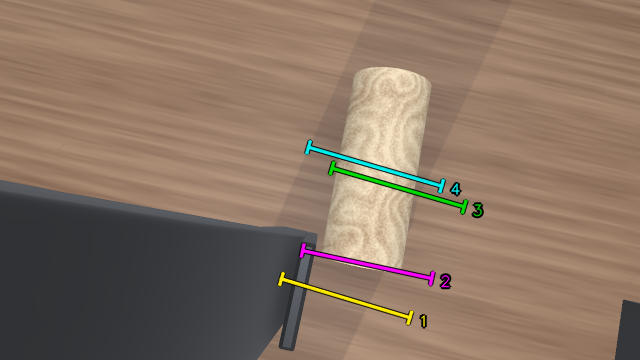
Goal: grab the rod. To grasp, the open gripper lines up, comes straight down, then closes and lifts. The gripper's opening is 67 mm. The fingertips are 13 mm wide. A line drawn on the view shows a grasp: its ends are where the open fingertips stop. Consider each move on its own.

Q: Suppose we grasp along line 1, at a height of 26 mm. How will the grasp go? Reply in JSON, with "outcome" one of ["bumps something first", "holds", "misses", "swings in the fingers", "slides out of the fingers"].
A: {"outcome": "misses"}

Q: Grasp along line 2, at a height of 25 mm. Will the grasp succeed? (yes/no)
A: yes
